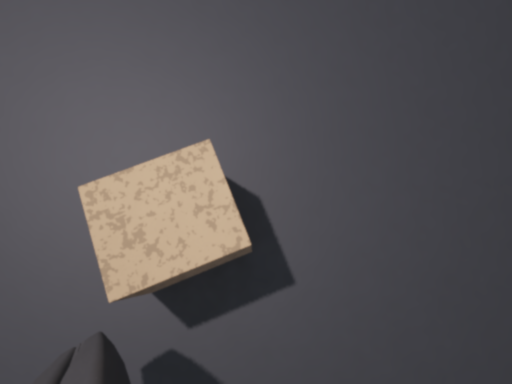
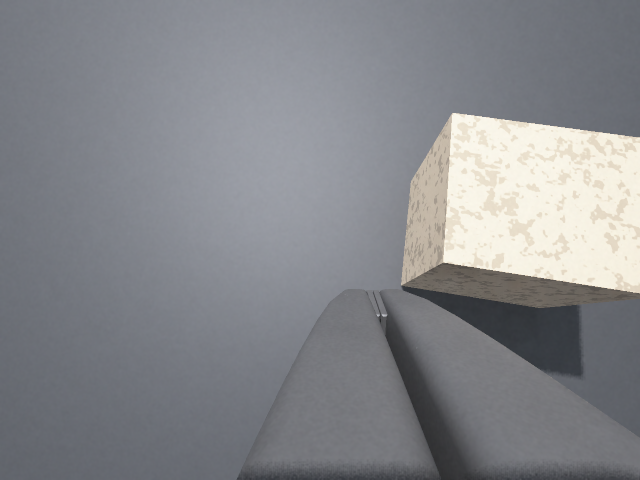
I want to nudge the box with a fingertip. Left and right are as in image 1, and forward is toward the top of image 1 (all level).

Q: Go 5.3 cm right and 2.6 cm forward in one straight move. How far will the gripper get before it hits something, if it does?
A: All the way
